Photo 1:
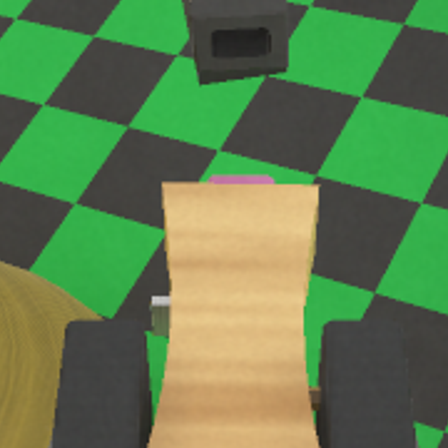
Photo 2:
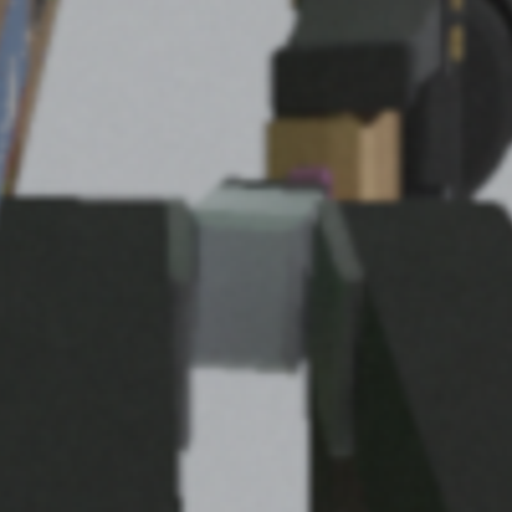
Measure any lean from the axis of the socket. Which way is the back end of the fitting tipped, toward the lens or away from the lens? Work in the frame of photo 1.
Toward the lens
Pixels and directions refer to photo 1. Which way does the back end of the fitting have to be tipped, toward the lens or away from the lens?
Away from the lens
